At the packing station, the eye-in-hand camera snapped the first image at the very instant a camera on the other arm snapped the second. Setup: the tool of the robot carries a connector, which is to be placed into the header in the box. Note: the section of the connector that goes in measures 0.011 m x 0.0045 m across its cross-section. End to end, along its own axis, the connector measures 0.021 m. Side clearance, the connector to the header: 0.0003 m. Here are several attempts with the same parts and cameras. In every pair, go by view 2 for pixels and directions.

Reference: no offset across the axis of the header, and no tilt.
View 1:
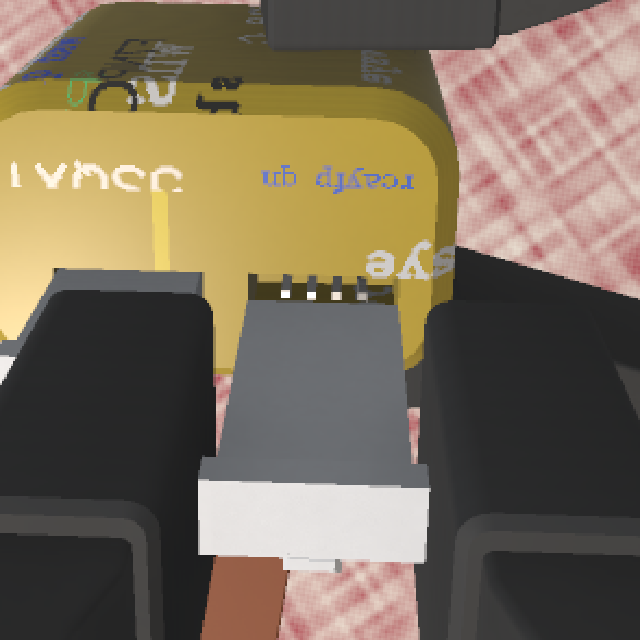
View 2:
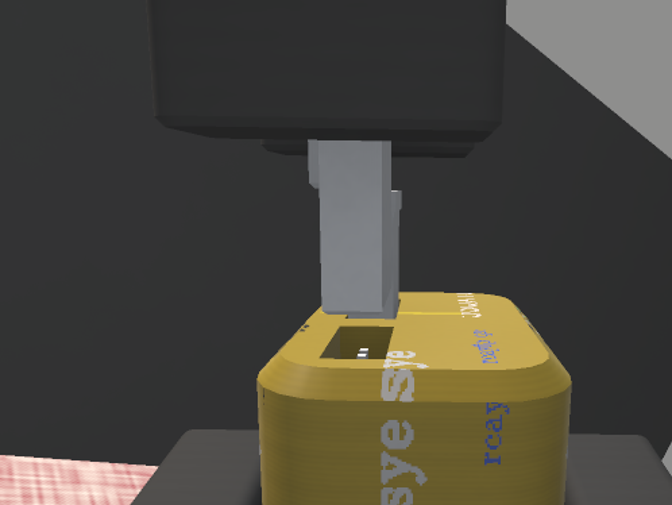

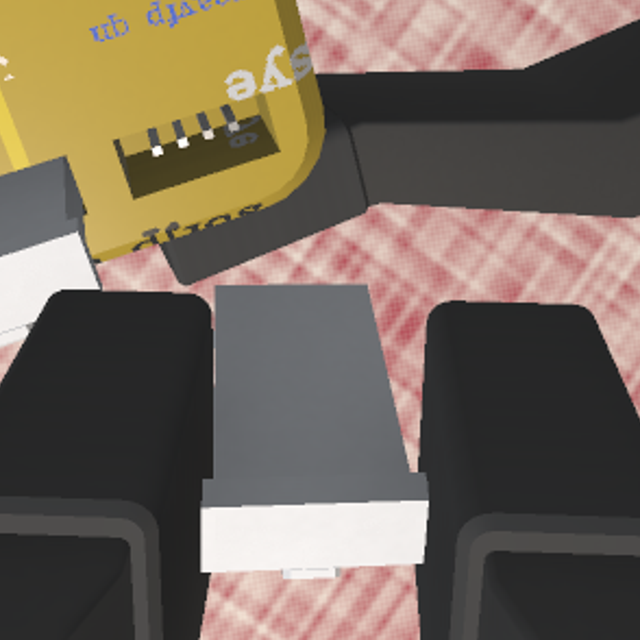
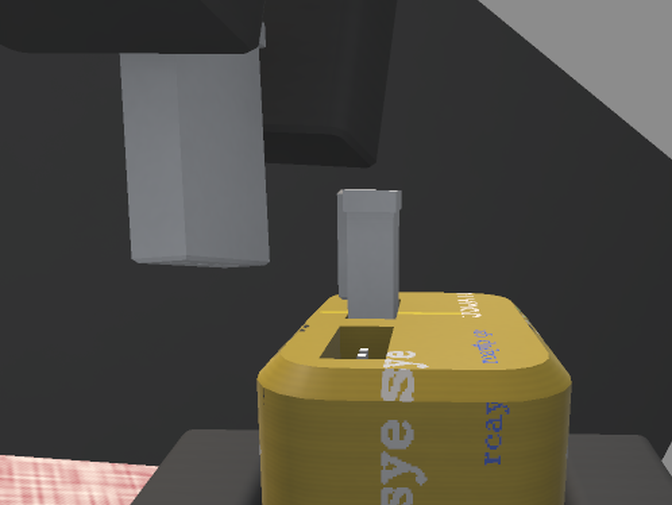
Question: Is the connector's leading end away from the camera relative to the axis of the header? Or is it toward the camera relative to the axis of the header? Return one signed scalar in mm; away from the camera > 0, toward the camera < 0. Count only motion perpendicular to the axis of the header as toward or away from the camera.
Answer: 0
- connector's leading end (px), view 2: (207, 264)

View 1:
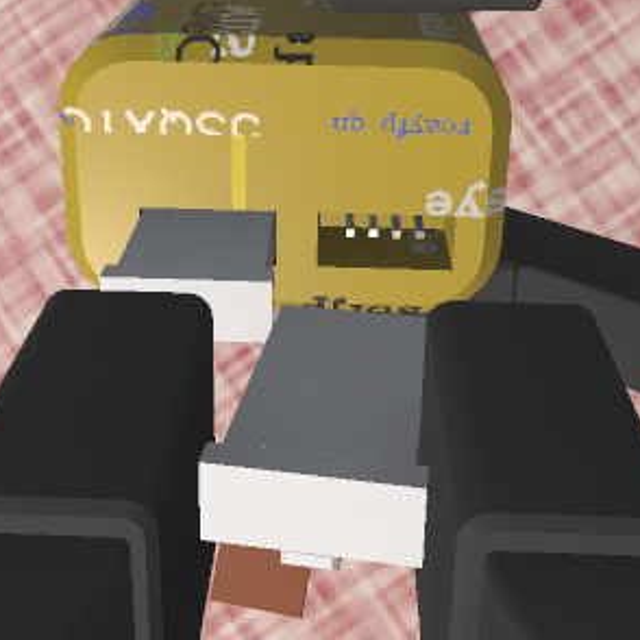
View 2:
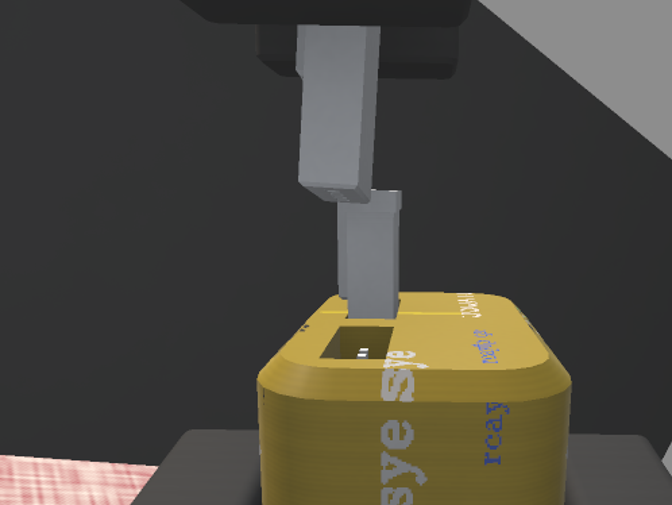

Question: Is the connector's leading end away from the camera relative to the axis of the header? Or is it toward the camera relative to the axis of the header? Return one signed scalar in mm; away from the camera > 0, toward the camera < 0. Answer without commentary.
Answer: 3
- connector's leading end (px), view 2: (338, 195)

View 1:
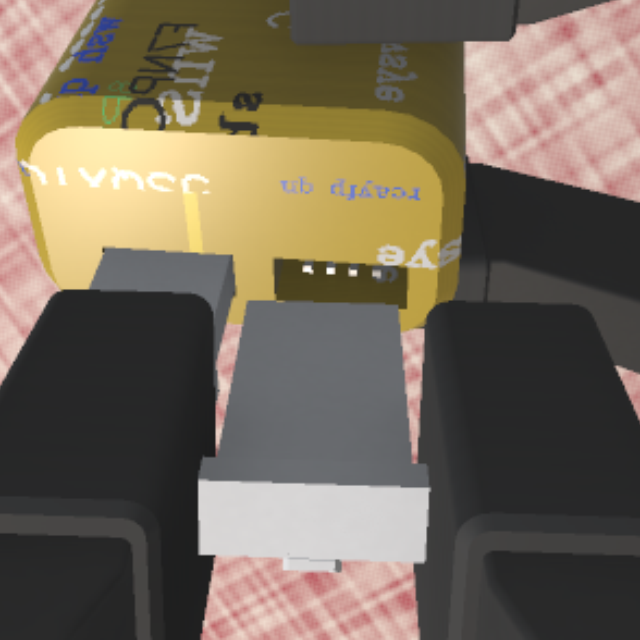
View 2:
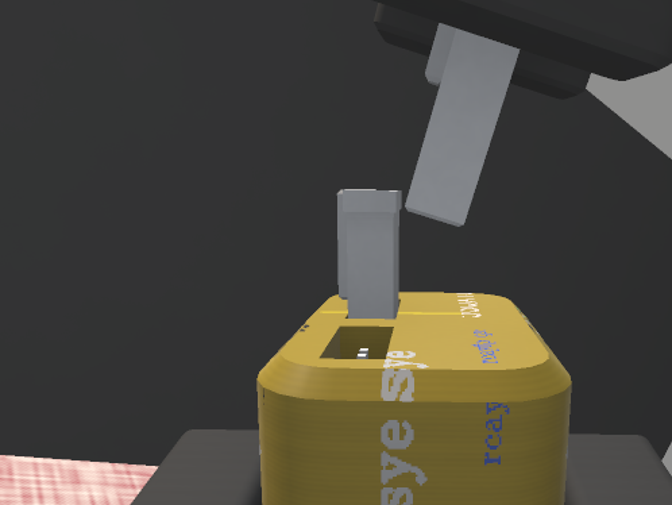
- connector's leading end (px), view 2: (434, 210)

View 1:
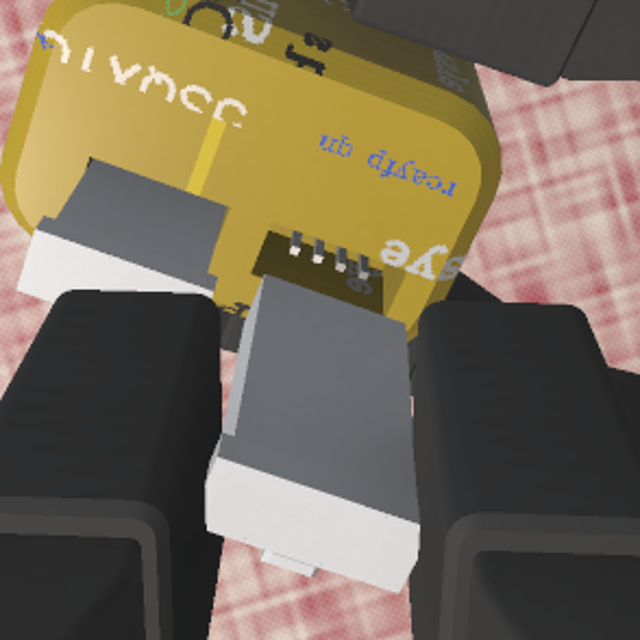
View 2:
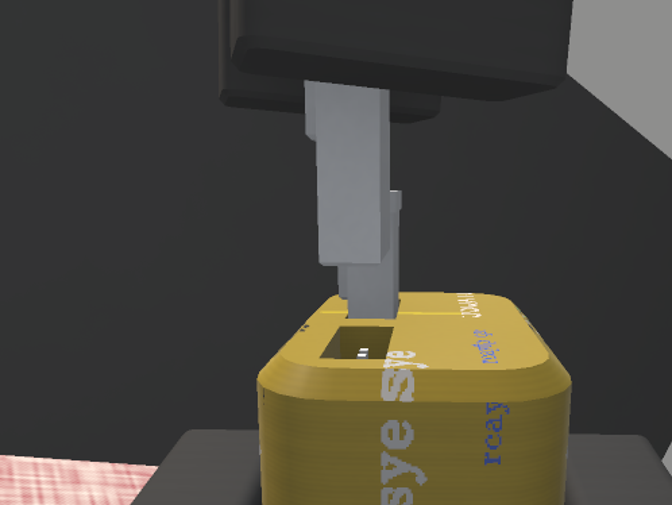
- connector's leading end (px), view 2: (358, 258)

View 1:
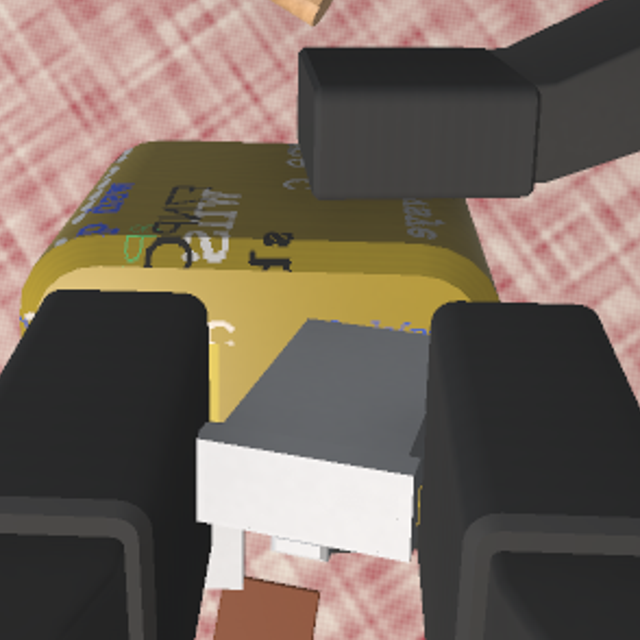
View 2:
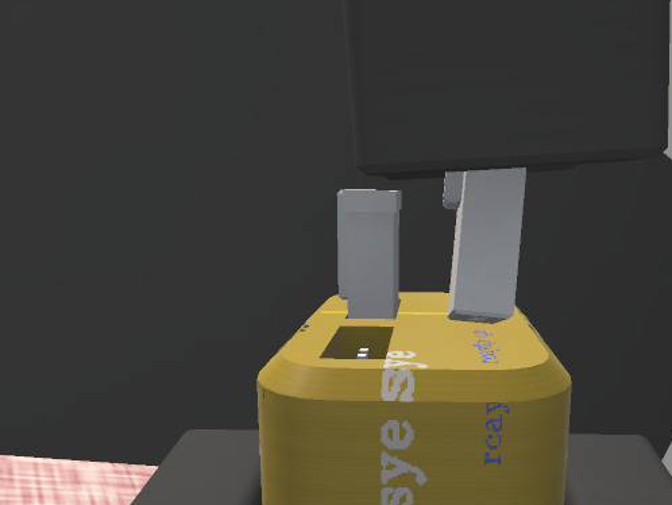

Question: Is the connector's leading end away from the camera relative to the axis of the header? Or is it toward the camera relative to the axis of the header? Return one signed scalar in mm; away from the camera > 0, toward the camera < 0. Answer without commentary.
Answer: -1
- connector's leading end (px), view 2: (476, 319)
